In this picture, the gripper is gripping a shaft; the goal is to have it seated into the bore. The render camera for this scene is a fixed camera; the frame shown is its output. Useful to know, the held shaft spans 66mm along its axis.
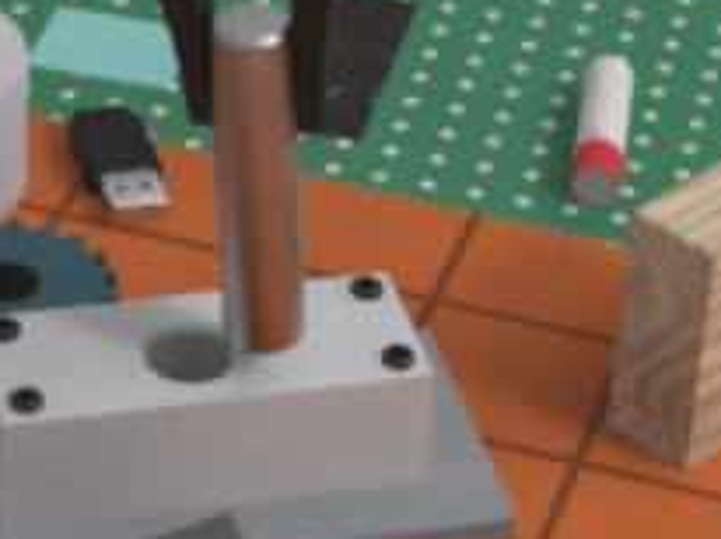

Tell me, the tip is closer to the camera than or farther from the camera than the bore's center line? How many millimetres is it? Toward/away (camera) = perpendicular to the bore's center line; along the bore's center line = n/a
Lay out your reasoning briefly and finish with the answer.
Tip at (264, 334), bore at (189, 351)
Gap along the axis ≈ 7.7 mm
Pushed straight in, it lands at (262, 368)
Its miss has a component of 13.2 px closer to the camera
Scale that way ≈ 3.27 px/mm
Offset = 13.2 / 3.27 = 4.0 mm
Answer: closer, 4.0 mm

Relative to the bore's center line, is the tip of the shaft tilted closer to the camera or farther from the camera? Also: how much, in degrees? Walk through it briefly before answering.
Tip at (264, 334)
50 mm back along its center line: (254, 99)
If it were straight, that would be at (277, 104)
The difference has a component of 4.5 px farther from the camera
At about 3.1 px/mm, that's 4.5 / 3.1 = 1.5 mm
Its top leans asin(1.5 / 50) = 2° that way, so its tip points closer to the camera
Answer: closer, 2°

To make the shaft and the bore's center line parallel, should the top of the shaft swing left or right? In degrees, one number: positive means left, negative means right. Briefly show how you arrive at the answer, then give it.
Tip at (264, 334)
50 mm back along its center line: (254, 99)
If it were straight, that would be at (277, 104)
The difference has a component of 23.3 px left
At about 5.71 px/mm, that's 23.3 / 5.71 = 4.1 mm
Its top leans asin(4.1 / 50) = 5° that way, so its tip points right
Answer: -5
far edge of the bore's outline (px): (191, 324)
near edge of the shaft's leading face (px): (264, 354)
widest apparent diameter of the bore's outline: 90 px
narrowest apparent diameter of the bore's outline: 54 px
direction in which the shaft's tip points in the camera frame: [0.04, 0.85, 0.52]
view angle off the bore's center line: 53°
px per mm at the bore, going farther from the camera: 3.3
